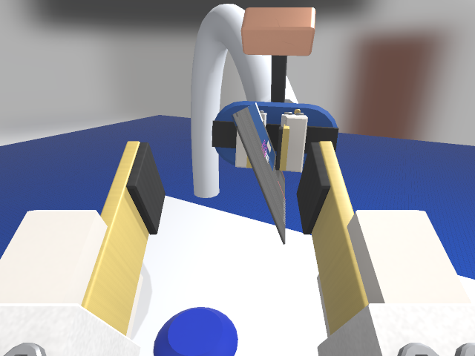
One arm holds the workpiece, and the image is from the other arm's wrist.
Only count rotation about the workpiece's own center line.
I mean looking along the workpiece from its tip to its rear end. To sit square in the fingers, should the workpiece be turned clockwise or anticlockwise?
clockwise
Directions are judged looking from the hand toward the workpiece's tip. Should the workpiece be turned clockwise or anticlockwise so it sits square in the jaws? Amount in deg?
anticlockwise, 24.7°
